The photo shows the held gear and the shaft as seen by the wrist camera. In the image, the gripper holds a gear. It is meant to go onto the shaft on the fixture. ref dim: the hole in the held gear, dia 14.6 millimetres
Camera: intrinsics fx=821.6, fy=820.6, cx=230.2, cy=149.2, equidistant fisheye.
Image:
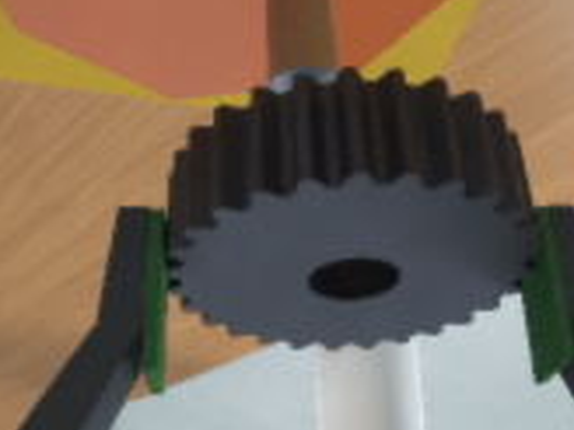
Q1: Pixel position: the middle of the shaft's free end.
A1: [305, 97]

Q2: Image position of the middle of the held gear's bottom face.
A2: [346, 184]

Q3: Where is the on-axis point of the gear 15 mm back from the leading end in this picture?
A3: [353, 265]

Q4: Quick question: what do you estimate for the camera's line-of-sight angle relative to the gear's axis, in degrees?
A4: 56.8 deg

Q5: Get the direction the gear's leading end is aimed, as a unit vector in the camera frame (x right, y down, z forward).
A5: [0.01, -0.81, 0.59]

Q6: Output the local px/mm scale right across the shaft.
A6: 5.5

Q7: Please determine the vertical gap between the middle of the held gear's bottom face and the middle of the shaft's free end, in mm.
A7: 20 mm

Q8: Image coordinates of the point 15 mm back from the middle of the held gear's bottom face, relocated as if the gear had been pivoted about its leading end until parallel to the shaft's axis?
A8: [353, 263]

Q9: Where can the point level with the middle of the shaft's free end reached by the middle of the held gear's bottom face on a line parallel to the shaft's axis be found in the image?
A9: [338, 93]

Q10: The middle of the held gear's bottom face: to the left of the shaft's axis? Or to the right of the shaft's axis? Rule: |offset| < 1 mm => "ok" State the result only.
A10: right

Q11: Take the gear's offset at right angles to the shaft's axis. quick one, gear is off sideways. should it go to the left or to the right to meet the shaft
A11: to the left

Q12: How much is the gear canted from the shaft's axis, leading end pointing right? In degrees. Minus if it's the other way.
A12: 0.3

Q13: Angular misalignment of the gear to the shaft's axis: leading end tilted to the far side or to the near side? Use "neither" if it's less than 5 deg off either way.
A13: neither
